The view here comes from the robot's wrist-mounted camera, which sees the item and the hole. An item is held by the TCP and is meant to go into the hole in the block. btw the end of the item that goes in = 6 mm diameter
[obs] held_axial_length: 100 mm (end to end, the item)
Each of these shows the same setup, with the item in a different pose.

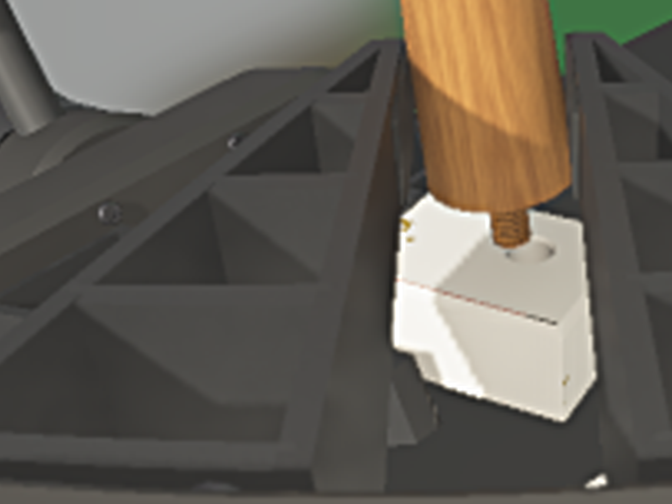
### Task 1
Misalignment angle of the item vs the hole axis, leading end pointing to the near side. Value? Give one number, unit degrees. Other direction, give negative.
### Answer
1
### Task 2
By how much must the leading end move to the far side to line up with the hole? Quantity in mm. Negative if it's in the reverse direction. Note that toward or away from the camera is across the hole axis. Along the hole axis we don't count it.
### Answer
1.3
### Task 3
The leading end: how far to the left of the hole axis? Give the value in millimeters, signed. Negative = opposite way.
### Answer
2.5

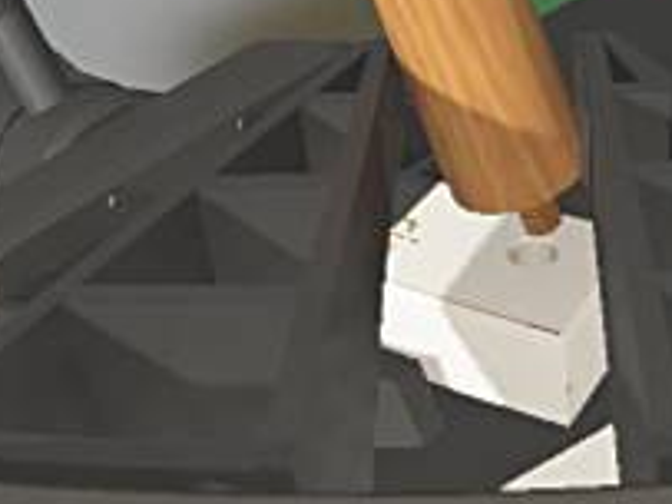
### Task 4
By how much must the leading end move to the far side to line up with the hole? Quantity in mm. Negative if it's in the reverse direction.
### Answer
-1.3
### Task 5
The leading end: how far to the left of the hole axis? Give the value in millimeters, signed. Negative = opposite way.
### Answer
-1.8

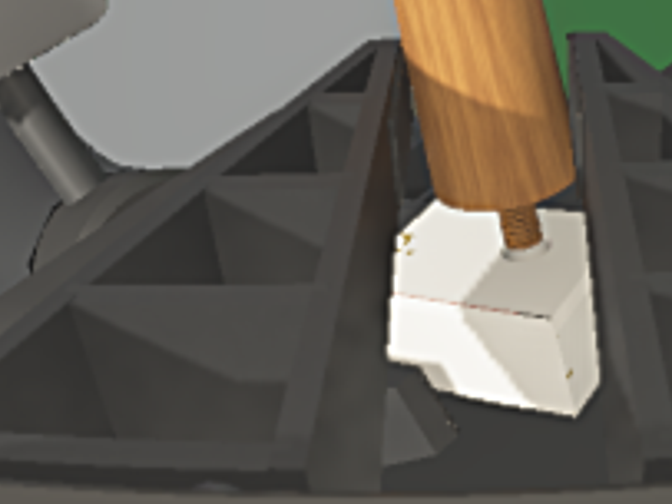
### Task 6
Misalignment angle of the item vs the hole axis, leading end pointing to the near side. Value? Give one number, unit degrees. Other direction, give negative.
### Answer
4
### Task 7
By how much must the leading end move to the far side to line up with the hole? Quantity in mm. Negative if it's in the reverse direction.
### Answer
1.5

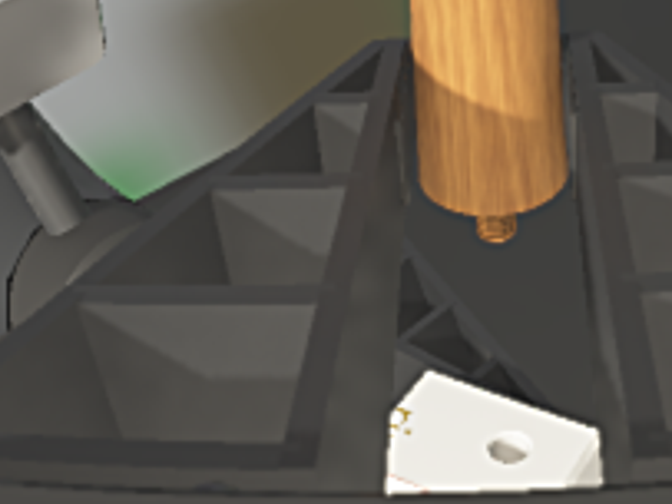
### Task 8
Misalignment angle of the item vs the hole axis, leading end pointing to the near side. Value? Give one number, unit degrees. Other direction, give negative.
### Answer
0
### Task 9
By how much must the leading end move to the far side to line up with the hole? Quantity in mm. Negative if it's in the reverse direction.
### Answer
0.0
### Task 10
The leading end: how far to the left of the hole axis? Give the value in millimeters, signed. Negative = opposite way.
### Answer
0.0

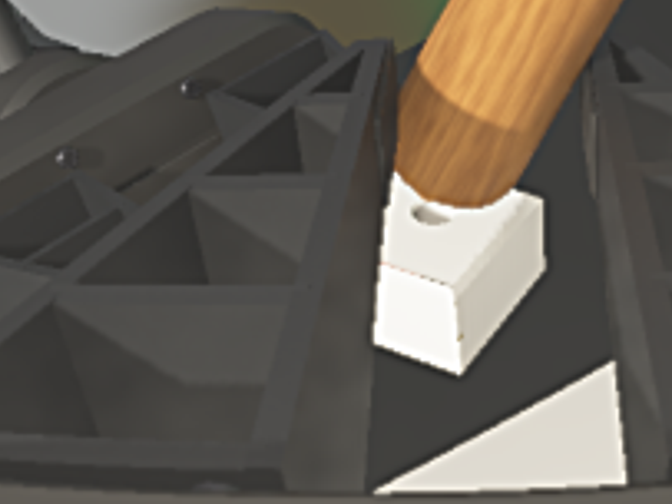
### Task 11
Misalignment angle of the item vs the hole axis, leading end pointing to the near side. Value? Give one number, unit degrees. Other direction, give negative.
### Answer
-22
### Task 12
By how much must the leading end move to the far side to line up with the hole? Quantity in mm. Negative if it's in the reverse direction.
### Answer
3.7
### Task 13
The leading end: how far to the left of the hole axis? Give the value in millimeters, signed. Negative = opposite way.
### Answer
0.6

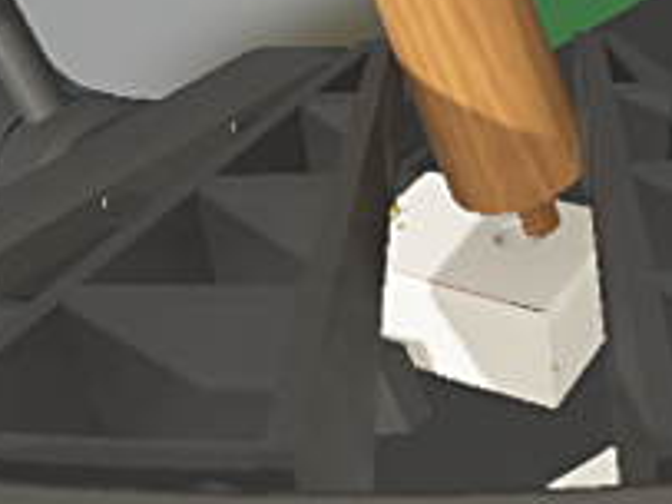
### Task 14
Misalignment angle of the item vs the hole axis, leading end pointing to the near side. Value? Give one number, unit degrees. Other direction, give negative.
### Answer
-1
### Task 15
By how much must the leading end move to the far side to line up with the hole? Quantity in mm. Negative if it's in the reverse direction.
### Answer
-0.3
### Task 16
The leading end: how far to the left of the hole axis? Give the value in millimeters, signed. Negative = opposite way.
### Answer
-3.8

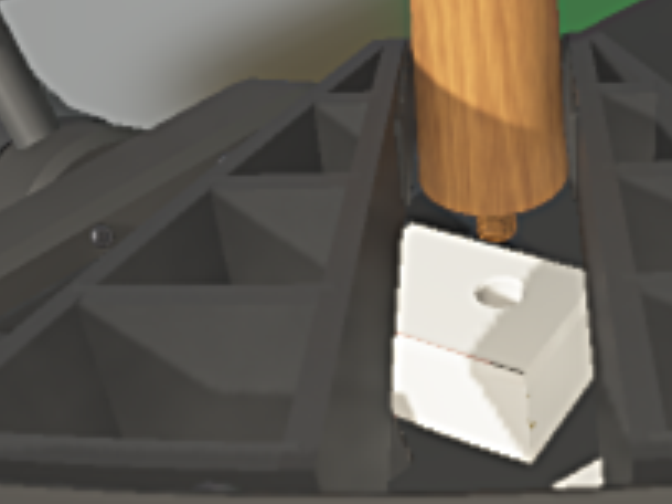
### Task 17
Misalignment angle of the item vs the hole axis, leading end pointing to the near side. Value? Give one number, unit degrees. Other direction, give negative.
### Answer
-3
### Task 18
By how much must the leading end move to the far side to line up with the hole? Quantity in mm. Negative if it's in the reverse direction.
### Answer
-2.0
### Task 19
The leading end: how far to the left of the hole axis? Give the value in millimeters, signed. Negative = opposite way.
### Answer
-0.1
